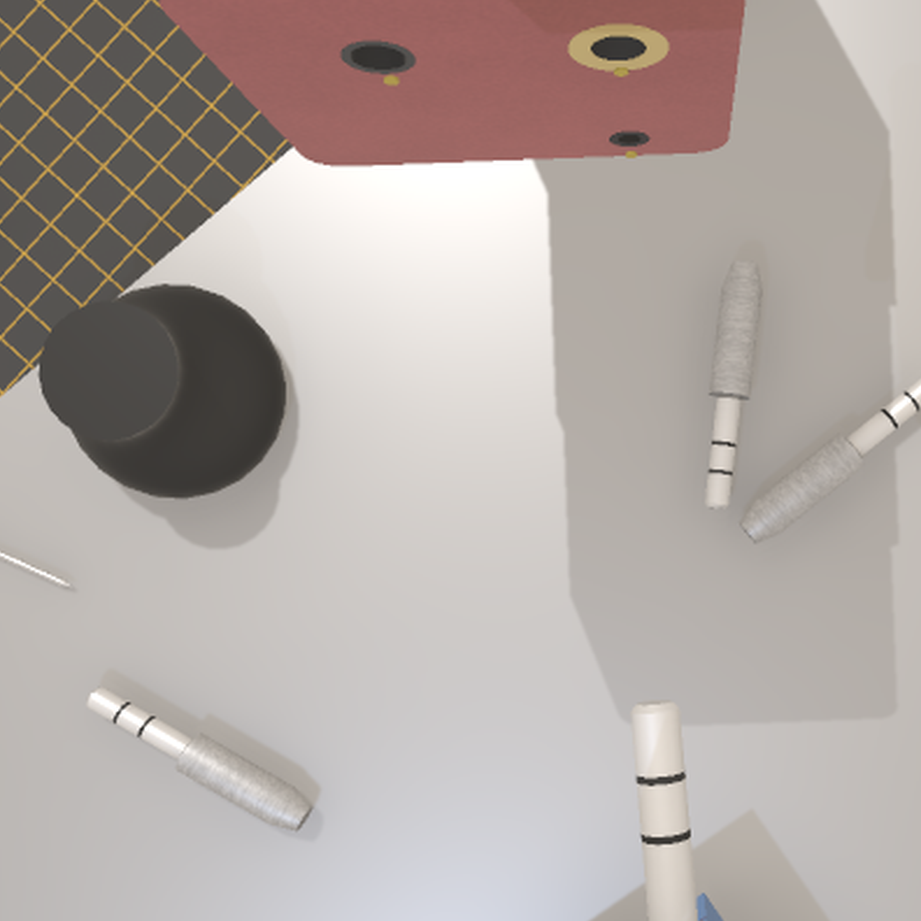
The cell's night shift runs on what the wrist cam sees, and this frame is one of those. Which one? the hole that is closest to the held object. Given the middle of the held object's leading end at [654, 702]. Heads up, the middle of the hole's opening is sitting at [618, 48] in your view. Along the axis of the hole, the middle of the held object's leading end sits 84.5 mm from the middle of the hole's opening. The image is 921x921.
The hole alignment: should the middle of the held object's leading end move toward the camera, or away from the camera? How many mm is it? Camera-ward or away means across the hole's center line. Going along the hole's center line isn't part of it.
away, 0.1 mm
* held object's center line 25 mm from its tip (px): [671, 895]
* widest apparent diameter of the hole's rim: 55 px
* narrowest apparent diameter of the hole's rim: 25 px
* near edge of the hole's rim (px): [618, 35]
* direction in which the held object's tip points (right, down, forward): [-0.09, -1.00, 0.00]
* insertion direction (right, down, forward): [-0.04, -1.00, 0.00]
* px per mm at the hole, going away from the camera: 3.6
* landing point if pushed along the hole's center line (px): [628, 47]
